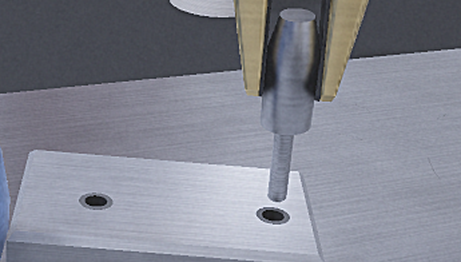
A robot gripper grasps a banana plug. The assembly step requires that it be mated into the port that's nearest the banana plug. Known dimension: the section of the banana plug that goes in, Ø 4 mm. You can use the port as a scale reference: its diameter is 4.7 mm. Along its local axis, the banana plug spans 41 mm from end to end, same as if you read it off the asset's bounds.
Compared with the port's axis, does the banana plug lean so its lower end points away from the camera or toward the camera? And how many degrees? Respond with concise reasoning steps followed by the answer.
If it were straight, the banana plug would be seen about 62° from end-on
It's seen about 58° from end-on
Its top leans 62 - 58 = 4° toward the camera, so its lower end points away from the camera
Final answer: Away, 4 degrees
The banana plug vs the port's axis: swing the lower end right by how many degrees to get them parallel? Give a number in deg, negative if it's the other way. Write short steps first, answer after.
Lower end at (276, 198)
30 mm back along its center line: (291, 67)
If it were straight, that would be at (300, 63)
The difference has a component of 7.5 px left
At about 5.25 px/mm, that's 7.5 / 5.25 = 1.4 mm
Its top leans asin(1.4 / 30) = 3° that way, so its lower end points right
Final answer: -3
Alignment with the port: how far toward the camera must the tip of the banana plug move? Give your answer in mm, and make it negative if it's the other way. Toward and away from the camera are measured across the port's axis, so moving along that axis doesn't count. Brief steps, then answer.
Lower end at (276, 198), port at (272, 215)
Gap along the axis ≈ 2.0 mm
Pushed straight in, it lands at (275, 207)
Its miss has a component of 9.0 px away from the camera
Scale that way ≈ 2.33 px/mm
Offset = 9.0 / 2.33 = 3.9 mm
Final answer: +3.9
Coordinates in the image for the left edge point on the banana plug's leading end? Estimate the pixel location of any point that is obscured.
(270, 198)
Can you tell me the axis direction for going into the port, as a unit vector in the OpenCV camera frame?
[-0.07, 0.86, 0.51]
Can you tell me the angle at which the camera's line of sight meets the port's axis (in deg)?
61 degrees
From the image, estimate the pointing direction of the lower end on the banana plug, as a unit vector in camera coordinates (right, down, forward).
[-0.01, 0.82, 0.57]
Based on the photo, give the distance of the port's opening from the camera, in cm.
21.1 cm
